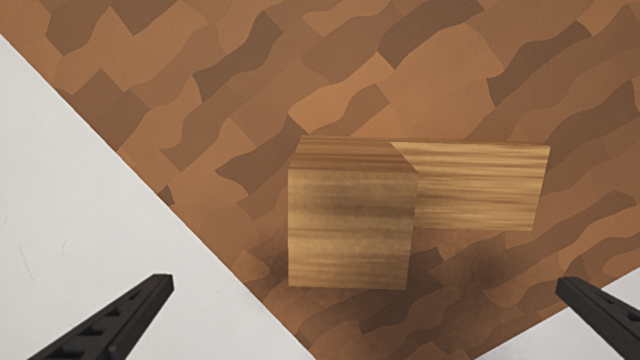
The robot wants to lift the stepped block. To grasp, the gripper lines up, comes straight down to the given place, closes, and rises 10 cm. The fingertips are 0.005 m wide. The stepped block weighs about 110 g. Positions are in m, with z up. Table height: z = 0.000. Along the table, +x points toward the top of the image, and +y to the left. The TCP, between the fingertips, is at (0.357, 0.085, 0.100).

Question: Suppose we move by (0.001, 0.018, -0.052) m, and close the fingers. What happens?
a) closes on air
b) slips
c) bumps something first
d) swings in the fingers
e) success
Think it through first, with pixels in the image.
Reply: Open fingertips: (183, 206) and (431, 207)
Their height above the table: 0.048 m
Way in: clear.
The fingers overlap it by 0.020 m from their tips.
Width at the pads: 0.043 m
Once gripped, the pads press on it head-on.
Weight: about 110 g
Center of mass: (375, 195), 0.014 m horizontally from the middle of where it's gripped
The pads can hold that.
Answer: e
